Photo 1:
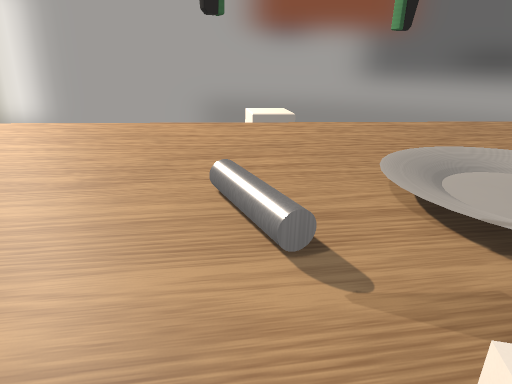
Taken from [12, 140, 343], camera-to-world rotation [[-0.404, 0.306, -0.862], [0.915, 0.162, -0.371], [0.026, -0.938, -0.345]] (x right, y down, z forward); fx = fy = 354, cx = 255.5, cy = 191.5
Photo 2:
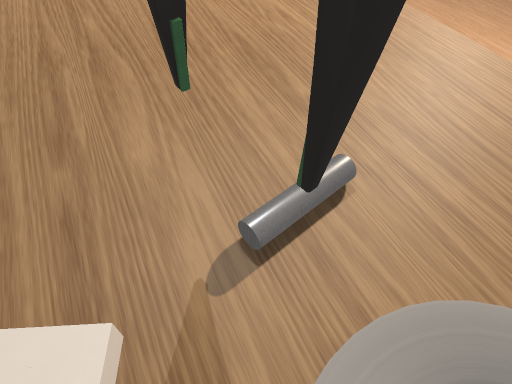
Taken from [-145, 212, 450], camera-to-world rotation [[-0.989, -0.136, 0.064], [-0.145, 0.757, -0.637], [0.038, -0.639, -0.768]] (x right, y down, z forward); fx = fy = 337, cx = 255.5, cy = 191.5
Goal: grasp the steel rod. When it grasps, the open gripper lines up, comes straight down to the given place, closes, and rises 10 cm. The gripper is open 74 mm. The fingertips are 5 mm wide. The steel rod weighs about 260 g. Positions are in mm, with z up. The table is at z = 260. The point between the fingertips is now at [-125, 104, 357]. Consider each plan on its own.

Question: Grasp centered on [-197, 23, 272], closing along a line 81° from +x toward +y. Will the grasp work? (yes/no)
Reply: no

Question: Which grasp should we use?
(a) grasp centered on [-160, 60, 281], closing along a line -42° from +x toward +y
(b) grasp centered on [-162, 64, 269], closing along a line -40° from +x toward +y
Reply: (b)

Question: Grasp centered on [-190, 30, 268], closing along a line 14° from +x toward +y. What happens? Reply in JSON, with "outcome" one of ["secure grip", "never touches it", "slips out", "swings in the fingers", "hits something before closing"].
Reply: {"outcome": "slips out"}

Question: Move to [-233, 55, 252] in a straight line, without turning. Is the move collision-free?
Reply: No

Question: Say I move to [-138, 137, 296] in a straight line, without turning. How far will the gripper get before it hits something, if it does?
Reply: All the way

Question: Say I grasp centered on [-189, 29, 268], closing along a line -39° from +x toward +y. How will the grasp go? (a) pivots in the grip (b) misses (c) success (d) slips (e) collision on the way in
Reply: c

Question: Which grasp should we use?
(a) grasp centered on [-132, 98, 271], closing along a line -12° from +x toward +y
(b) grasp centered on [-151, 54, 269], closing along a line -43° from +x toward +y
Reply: (b)

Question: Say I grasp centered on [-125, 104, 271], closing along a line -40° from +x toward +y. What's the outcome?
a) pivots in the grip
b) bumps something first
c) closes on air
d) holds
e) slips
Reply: c

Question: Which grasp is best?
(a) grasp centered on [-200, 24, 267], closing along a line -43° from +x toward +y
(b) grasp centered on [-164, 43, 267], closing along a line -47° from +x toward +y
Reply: (b)

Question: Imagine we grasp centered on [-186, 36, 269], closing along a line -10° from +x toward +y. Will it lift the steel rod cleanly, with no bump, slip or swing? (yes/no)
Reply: no
